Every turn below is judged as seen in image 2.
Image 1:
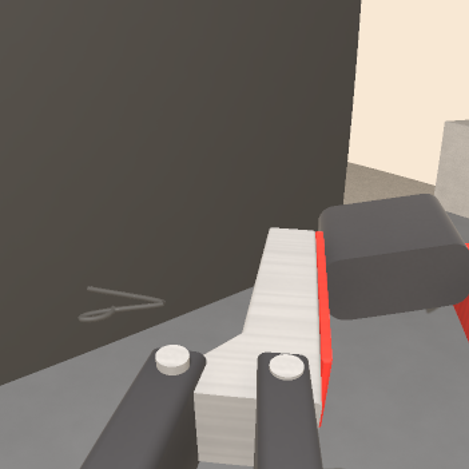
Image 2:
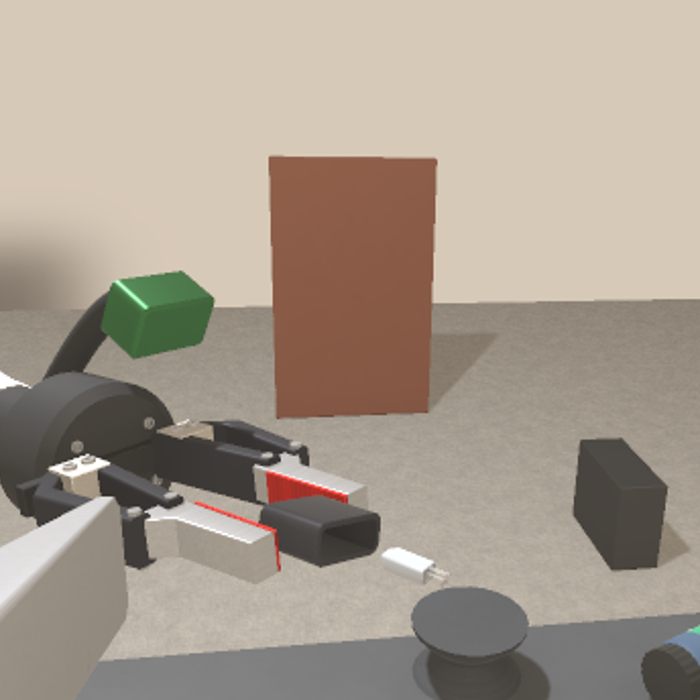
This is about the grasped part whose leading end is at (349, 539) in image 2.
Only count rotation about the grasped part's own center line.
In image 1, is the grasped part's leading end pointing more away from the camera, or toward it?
Away
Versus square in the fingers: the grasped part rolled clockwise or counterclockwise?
Clockwise
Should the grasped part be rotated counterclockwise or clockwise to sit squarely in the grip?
Counterclockwise
